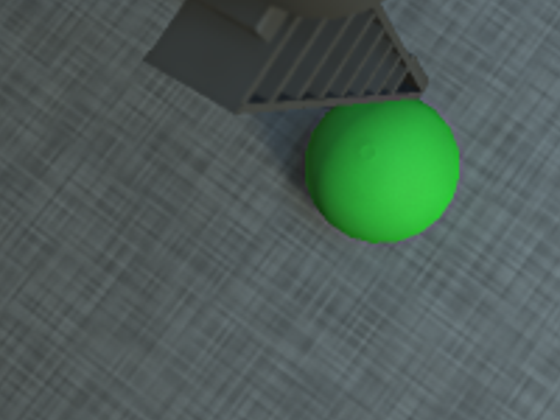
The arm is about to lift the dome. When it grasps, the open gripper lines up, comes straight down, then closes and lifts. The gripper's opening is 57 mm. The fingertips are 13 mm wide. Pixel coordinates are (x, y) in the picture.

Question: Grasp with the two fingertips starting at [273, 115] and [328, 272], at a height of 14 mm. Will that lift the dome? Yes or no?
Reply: No
